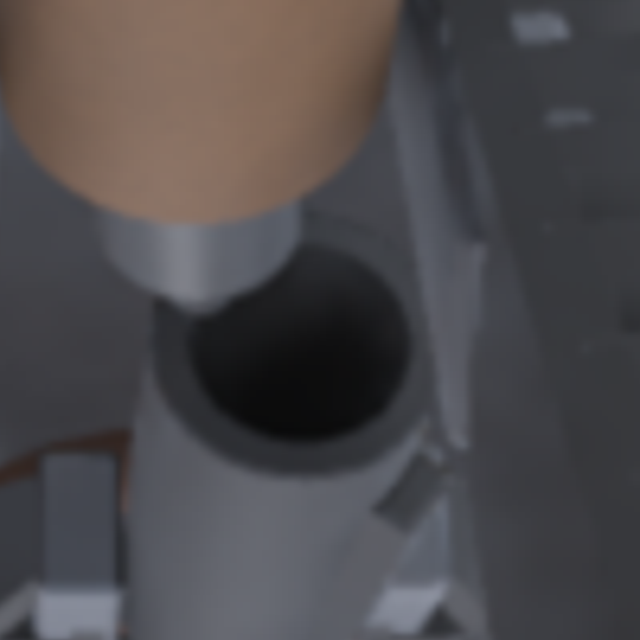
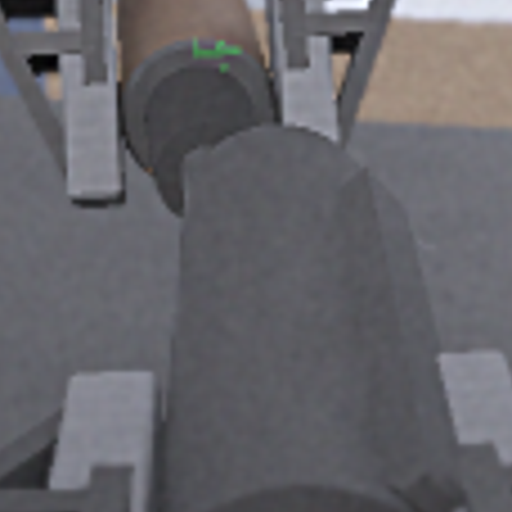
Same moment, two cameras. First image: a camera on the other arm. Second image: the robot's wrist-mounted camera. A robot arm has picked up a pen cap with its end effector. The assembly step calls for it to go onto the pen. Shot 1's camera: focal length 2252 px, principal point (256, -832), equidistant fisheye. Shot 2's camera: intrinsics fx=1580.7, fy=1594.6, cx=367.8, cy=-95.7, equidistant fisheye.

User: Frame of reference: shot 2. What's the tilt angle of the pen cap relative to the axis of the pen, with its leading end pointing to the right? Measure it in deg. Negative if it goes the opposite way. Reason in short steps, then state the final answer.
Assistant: Leading end at (278, 212)
30 mm back along its center line: (290, 413)
If it were straight, that would be at (331, 410)
The difference has a component of 41.3 px to the left
At about 17.31 px/mm, that's 41.3 / 17.31 = 2.4 mm
Its rear end leans asin(2.4 / 30) = 5° that way, so its leading end points to the right
So: 5
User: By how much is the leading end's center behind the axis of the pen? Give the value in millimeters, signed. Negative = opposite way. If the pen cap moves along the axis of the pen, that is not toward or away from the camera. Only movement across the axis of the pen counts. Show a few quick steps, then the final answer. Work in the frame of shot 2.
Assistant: Shot 2: leading end at (278, 212), pen at (216, 219)
Shot 1: leading end at (300, 341), pen at (201, 283)
Let g be the gap along the axis, d the offset away from shot 2's camera, and s the offset to the right in shot 2
s ≈ 4.7 mm
In shot 2 it looks 0.3 mm out along the axis: 0.39 g + 0.92 d - 0.04 s = 0.3
In shot 1 it looks 3.0 mm out along the axis: 0.37 g - 0.92 d + 0.13 s = 3.0
Solving: g = 3.8 mm, d = -1.1 mm
So: -1.1
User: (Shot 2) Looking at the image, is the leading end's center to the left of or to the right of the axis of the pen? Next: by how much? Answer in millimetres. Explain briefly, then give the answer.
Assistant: Leading end at (278, 212), pen at (216, 219)
Gap along the axis ≈ 3.8 mm
Pushed straight on, it lands at (273, 193)
Its miss has a component of 60.9 px to the right
Scale that way ≈ 12.89 px/mm
Offset = 60.9 / 12.89 = 4.7 mm
So: right, 4.7 mm
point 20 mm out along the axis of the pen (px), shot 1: (206, 416)
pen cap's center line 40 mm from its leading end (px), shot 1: (233, 555)
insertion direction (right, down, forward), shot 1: [0.01, -0.77, -0.64]
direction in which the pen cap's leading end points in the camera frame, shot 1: [0.09, -0.77, -0.63]
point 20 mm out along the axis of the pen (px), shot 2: (236, 336)
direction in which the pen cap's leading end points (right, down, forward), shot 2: [-0.08, -0.21, 0.98]
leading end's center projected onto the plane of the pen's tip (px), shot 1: (301, 313)
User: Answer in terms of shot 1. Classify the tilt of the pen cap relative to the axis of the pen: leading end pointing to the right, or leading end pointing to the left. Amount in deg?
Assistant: right, 5°
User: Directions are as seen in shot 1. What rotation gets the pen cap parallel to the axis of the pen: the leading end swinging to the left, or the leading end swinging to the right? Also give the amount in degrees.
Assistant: left, 5°
